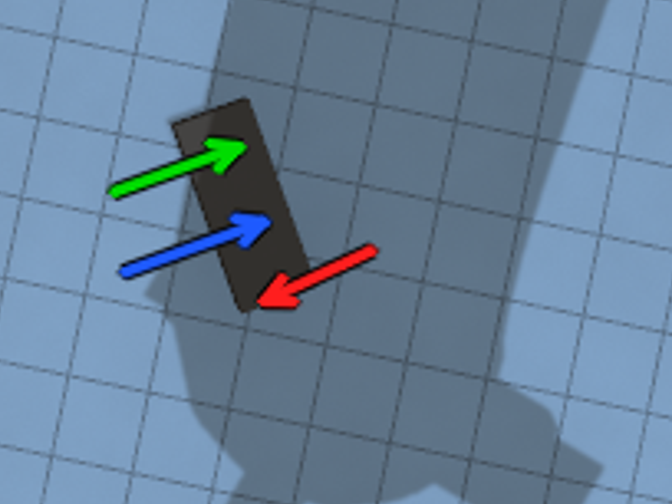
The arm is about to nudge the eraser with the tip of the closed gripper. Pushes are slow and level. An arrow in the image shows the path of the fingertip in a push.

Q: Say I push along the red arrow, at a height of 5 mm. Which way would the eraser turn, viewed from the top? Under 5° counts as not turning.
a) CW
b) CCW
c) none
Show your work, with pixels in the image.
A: The push goes from (371, 250) to (264, 301).
In the image, it goes mostly left.
The center of mass is at (242, 204).
The push's line passes below the center of mass.
Pushing left, below the center of mass, turns it clockwise.
Answer: a
